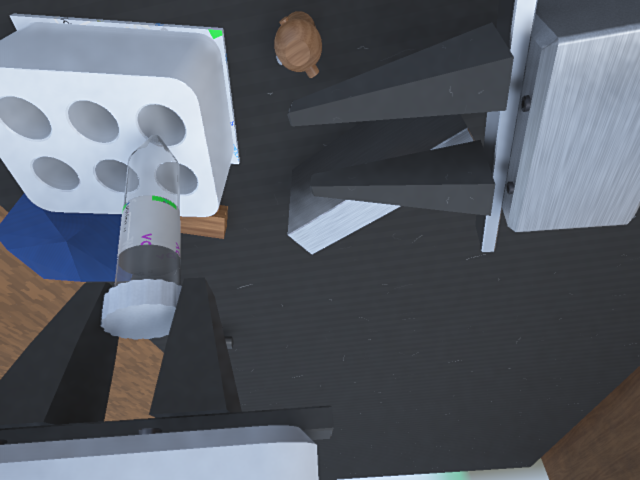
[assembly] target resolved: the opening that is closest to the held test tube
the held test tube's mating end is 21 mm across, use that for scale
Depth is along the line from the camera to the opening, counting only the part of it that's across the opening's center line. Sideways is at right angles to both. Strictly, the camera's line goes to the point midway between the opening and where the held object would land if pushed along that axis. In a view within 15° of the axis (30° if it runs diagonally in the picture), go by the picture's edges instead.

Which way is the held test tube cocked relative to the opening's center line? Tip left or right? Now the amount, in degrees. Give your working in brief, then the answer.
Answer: Tip at [155, 139]
50 mm back along its center line: [151, 218]
If it were straight, that would be at [116, 208]
The difference has a component of 36.2 px right
At about 2.87 px/mm, that's 36.2 / 2.87 = 12.6 mm
Its back end leans asin(12.6 / 50) = 15° that way, so its tip points left
Answer: 15° left
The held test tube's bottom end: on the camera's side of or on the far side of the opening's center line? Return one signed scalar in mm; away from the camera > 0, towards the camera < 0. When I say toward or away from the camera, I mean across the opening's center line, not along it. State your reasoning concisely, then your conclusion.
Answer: Tip at [155, 139], opening at [161, 126]
Gap along the axis ≈ 4.5 mm
Pushed straight in, it lands at [158, 134]
Its miss has a component of 8.1 px away from the camera
Scale that way ≈ 1.67 px/mm
Offset = 8.1 / 1.67 = 4.9 mm
Answer: 4.9
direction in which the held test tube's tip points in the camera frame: [-0.23, -0.80, 0.55]
